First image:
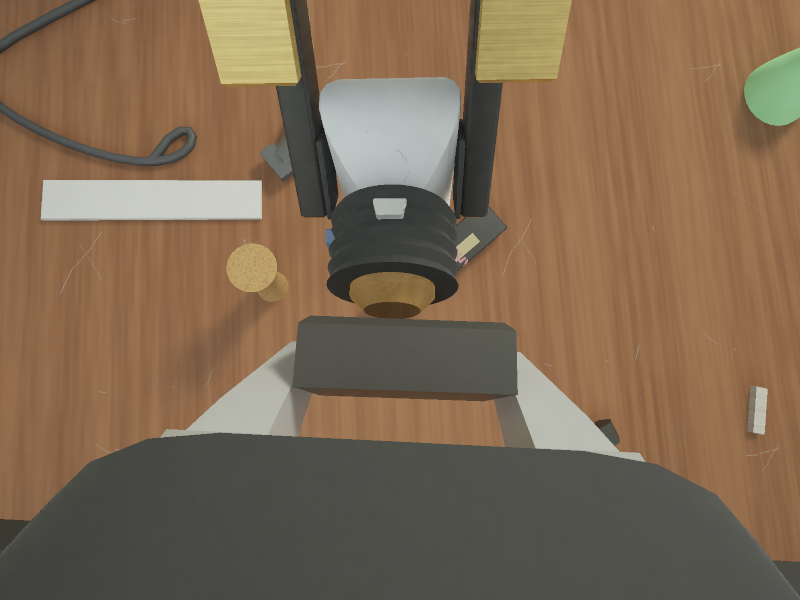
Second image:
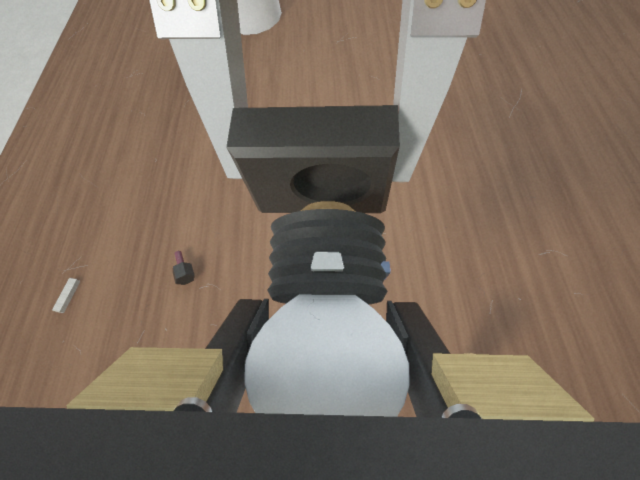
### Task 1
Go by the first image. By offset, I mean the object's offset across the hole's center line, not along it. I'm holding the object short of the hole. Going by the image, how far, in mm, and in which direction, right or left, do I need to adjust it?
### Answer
1.4 mm, left
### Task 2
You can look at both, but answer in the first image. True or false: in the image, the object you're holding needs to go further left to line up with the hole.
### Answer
True
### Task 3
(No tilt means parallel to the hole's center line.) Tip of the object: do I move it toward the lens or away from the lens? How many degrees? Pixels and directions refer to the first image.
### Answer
Away from the lens, 5°
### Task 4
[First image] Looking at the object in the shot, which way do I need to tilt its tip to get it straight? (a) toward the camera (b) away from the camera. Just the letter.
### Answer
b
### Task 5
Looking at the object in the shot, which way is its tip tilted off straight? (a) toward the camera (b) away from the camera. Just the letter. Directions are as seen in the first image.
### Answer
a
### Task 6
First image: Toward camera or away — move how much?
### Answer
3.8 mm toward the camera.
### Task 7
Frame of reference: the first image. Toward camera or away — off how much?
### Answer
3.8 mm away from the camera.
